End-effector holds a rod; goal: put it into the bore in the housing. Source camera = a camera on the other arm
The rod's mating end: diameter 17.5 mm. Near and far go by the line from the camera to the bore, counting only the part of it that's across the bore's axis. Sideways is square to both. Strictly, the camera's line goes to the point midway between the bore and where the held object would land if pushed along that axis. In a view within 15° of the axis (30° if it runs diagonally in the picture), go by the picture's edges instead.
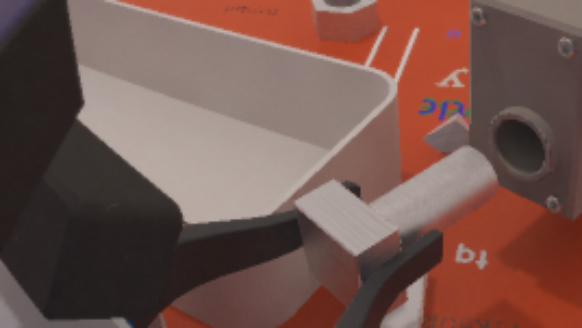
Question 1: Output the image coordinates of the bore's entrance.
(518, 147)
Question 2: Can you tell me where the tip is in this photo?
(477, 172)
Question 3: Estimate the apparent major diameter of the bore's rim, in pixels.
60 px
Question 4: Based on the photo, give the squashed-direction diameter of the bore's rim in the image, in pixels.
41 px
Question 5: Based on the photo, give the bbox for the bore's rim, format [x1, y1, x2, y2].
[494, 120, 543, 174]
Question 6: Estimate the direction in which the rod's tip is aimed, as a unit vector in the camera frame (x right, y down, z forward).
[0.78, -0.35, 0.52]
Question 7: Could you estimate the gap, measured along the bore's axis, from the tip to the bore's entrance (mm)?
13 mm
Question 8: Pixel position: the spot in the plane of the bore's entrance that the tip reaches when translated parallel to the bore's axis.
(503, 152)
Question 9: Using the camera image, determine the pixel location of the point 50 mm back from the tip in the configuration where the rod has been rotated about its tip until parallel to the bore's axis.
(352, 260)
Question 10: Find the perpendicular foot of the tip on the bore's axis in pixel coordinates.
(491, 168)
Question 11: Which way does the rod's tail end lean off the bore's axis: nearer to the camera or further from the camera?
further
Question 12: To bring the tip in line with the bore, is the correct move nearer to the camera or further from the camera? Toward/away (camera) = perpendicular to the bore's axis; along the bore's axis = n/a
nearer
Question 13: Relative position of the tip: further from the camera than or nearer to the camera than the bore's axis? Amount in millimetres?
further, 7 mm
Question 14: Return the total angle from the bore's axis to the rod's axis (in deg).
9°
